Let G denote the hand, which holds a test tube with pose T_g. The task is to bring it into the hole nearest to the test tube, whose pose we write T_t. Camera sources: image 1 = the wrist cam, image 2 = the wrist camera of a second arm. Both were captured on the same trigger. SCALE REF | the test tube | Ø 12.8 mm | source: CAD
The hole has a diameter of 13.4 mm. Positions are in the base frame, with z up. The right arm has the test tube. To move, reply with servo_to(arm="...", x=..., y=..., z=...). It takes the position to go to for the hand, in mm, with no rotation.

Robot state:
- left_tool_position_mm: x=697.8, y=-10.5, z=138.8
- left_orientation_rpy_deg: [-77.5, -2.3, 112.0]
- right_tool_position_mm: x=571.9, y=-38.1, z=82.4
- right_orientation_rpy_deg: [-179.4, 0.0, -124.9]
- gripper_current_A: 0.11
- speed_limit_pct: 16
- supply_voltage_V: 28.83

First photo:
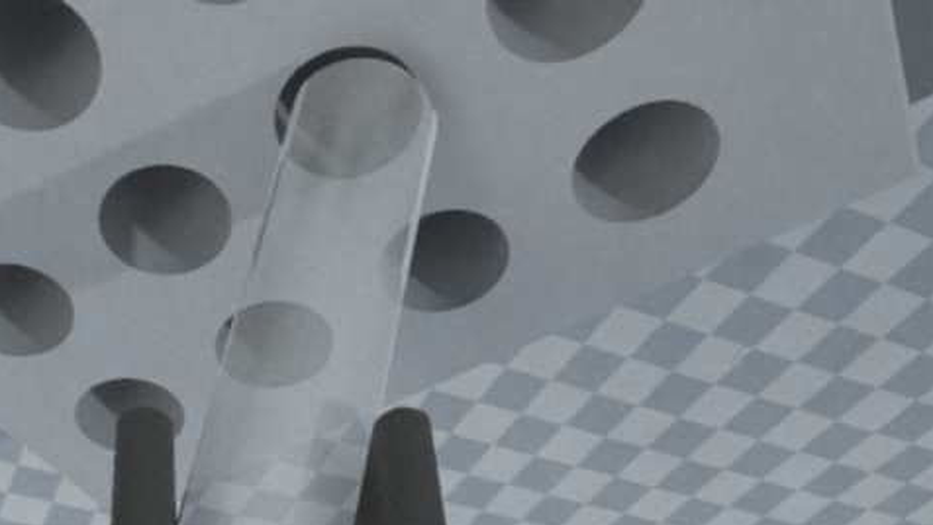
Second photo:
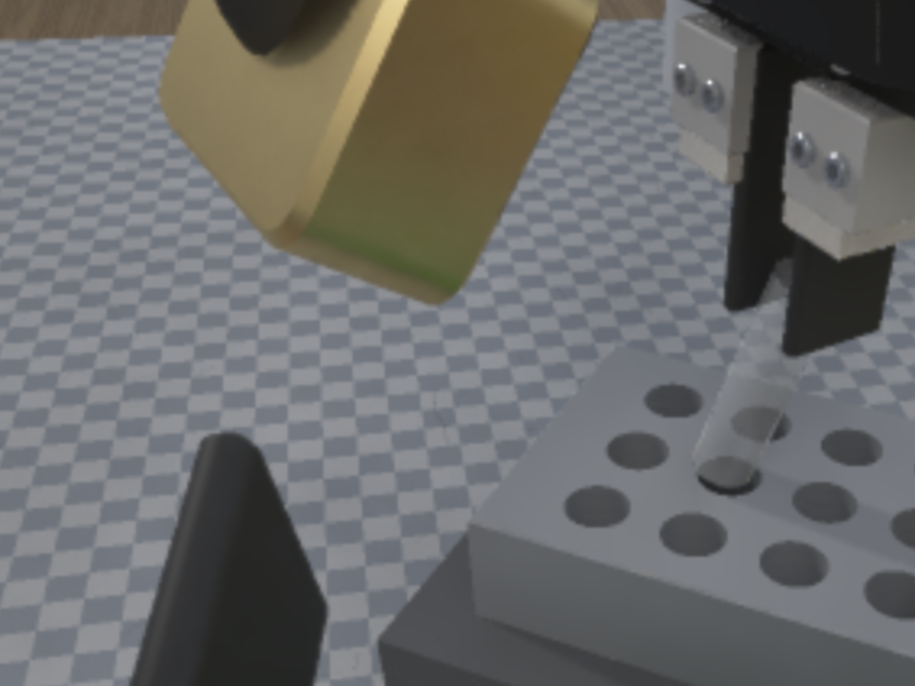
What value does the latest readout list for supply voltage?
28.83 V
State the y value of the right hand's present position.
-38.1 mm
